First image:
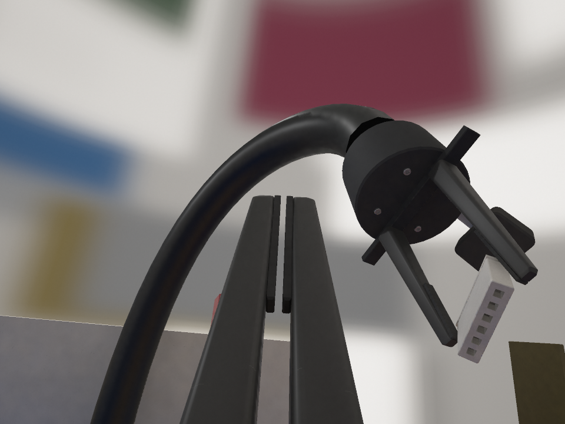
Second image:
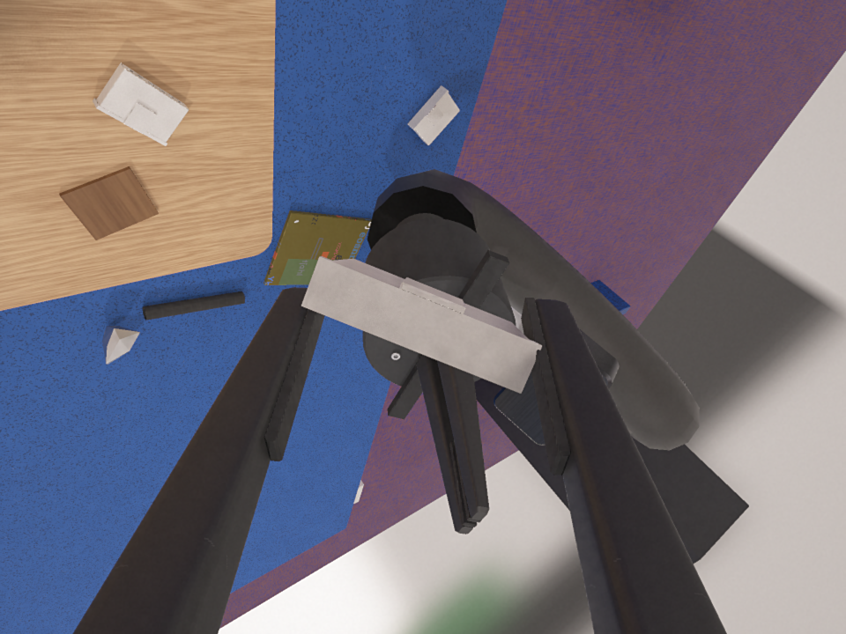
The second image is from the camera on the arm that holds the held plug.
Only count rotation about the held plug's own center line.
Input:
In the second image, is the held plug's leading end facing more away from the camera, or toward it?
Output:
away
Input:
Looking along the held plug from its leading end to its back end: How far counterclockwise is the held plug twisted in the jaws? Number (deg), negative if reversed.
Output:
19
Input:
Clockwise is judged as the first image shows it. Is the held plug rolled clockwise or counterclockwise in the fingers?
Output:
counterclockwise
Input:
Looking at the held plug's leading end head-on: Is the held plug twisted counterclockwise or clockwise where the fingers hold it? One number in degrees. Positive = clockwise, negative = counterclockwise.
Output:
-19
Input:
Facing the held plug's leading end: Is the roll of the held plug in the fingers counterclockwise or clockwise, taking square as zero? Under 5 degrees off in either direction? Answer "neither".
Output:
counterclockwise
